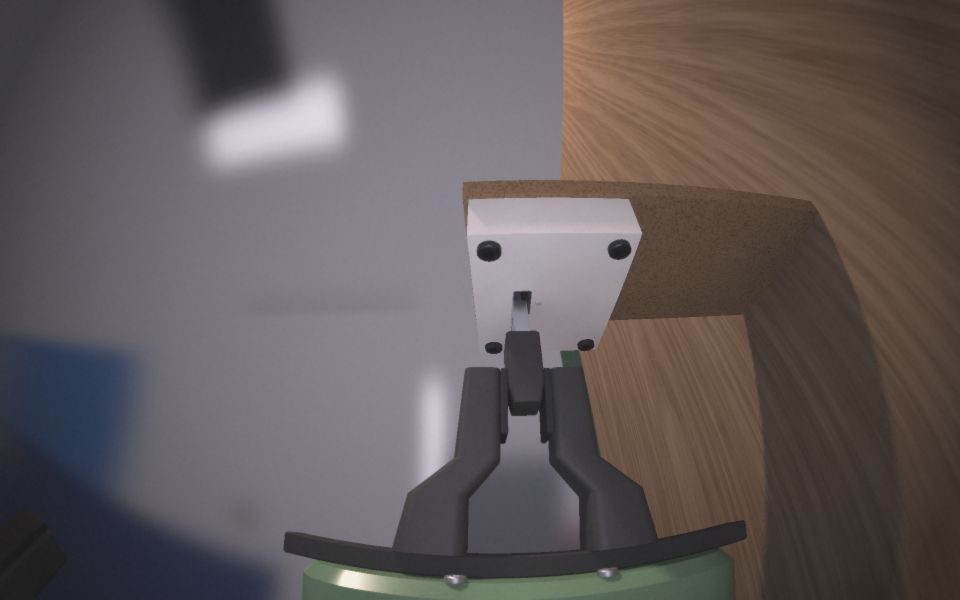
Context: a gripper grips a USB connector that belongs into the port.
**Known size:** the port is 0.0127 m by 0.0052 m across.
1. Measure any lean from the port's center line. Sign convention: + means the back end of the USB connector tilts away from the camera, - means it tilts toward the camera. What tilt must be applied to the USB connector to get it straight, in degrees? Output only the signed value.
+3
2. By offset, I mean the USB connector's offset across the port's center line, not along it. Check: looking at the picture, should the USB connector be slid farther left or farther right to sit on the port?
Farther right
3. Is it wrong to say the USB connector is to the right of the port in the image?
Yes
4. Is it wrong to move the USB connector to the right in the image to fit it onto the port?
No
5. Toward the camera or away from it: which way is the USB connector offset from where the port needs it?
Away
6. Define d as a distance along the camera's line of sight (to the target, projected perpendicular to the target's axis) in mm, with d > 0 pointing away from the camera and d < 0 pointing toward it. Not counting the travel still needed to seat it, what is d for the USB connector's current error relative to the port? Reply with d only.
3.9
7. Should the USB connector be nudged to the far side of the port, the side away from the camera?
No
